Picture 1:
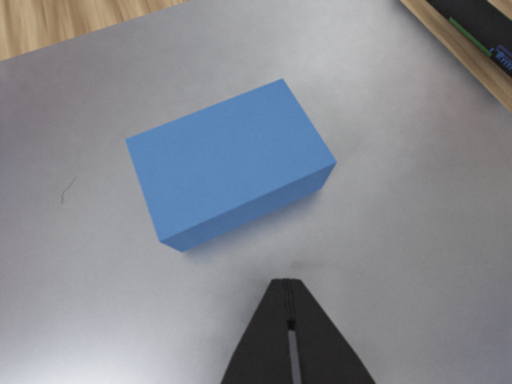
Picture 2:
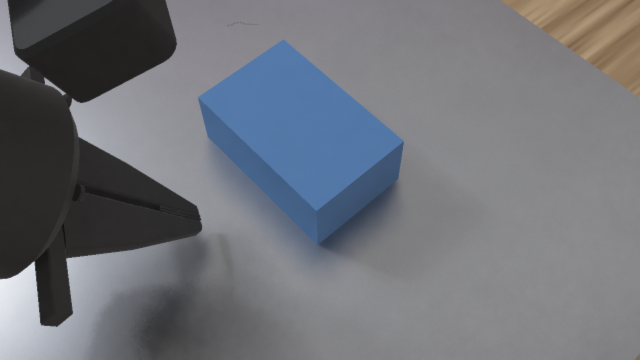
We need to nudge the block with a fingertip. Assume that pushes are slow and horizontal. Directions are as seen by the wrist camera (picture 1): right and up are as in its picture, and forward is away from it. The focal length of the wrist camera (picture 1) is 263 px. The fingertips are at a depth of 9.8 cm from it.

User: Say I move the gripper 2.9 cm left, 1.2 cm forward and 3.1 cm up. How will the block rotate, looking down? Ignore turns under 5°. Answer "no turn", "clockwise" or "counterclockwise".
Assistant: clockwise

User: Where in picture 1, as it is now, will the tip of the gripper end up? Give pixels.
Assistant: (213, 199)

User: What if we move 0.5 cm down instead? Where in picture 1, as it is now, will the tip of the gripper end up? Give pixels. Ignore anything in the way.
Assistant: (286, 296)

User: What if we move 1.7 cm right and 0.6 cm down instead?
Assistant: (332, 298)
